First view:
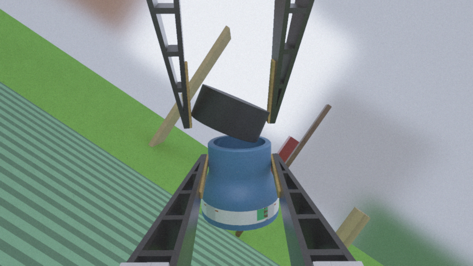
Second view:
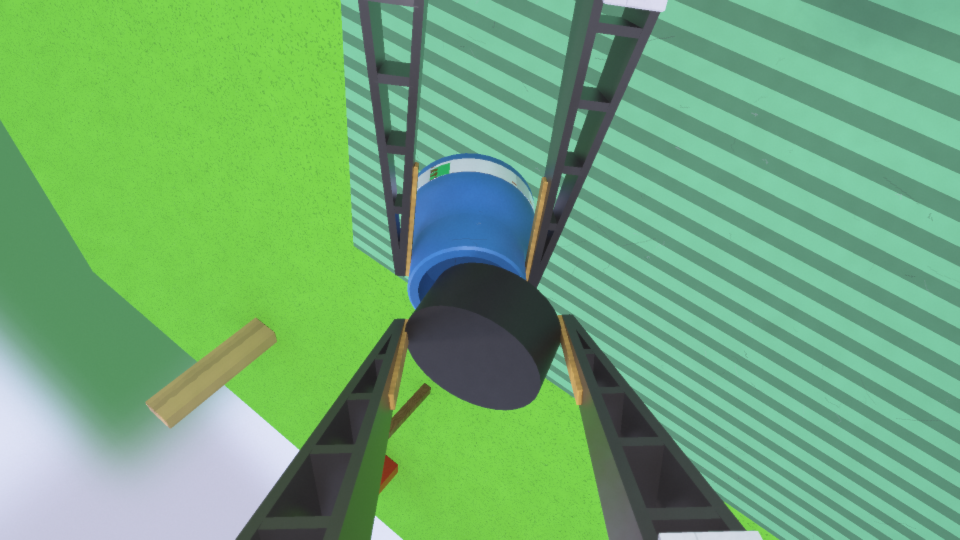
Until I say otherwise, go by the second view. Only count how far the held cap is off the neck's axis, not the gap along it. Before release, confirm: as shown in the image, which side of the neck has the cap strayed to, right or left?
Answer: Right
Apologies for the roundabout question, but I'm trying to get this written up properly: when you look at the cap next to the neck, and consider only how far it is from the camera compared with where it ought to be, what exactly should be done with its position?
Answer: Move it closer to the camera
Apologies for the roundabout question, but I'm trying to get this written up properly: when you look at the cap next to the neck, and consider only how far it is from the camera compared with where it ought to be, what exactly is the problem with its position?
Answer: It's too far from the camera
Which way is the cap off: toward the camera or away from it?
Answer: Away from the camera, 1 mm.
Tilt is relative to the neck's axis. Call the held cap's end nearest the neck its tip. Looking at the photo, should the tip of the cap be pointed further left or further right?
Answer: It should be pointed further left.
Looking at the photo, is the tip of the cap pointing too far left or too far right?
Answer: It's pointing too far right.
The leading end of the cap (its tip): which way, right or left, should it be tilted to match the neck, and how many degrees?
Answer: Left, 24°
